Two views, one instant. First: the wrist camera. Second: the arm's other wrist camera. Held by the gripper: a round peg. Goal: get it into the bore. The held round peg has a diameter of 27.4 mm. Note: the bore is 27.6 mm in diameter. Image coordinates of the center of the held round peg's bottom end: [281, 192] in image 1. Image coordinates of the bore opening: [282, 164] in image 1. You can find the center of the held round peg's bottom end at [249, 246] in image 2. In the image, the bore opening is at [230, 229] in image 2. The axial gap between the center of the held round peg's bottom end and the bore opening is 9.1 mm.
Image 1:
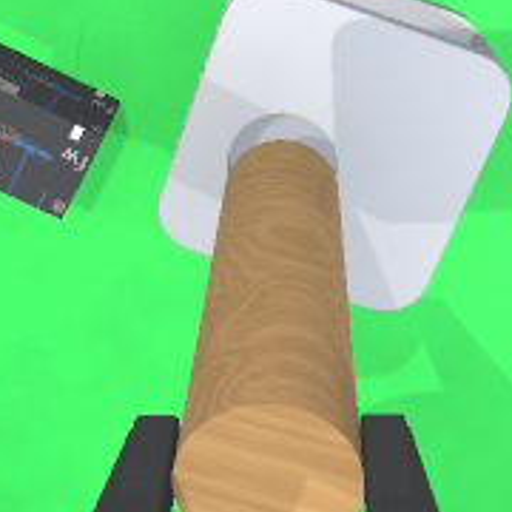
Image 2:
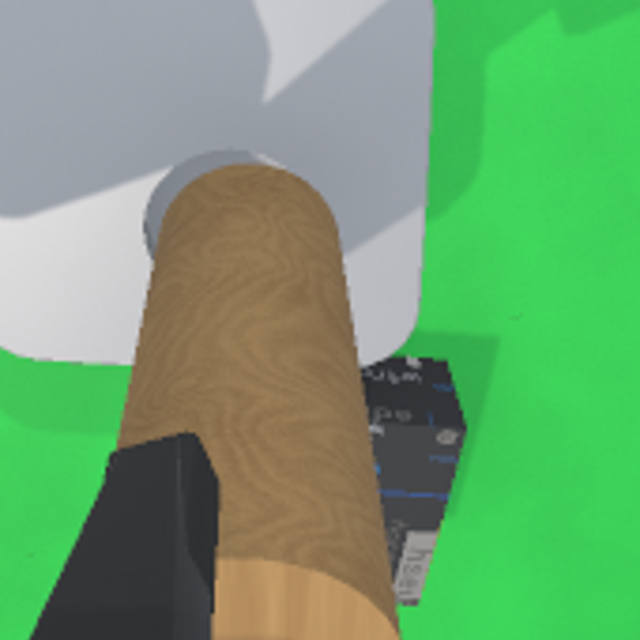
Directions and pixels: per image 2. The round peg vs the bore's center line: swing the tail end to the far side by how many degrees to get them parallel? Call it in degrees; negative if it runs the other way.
0.0
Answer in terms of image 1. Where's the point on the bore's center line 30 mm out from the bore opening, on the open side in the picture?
[279, 221]
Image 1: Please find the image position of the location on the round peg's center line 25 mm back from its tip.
[279, 243]
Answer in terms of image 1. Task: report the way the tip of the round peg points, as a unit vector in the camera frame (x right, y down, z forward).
[0.03, -0.30, 0.95]
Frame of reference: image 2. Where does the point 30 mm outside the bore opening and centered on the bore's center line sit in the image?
[225, 313]
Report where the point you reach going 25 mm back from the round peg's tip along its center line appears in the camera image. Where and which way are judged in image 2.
[247, 320]
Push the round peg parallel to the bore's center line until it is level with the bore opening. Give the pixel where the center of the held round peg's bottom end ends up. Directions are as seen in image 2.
[249, 223]
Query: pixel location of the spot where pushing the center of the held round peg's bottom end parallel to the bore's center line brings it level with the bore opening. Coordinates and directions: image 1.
[282, 176]
